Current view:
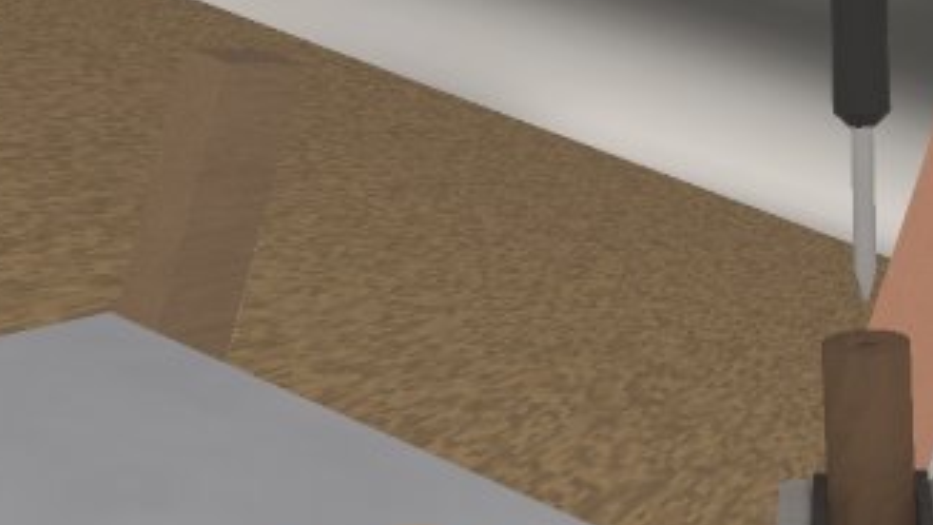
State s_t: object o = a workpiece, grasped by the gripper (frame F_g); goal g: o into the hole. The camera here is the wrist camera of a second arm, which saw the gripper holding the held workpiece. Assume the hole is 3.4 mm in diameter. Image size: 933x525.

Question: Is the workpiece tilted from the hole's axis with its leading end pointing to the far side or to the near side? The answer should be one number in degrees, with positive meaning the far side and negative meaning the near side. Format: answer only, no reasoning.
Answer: -0.5
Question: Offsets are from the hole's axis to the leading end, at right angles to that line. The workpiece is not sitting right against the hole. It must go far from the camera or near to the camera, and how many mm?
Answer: Near to the camera, by 4.7 mm.
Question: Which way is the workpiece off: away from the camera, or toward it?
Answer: away
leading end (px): (866, 301)
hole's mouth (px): (865, 341)
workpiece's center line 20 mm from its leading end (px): (862, 135)
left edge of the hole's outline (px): (851, 342)
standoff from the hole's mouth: 3.5 mm
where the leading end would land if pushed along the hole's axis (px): (867, 330)
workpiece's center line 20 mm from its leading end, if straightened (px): (860, 135)
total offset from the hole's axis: 4.7 mm
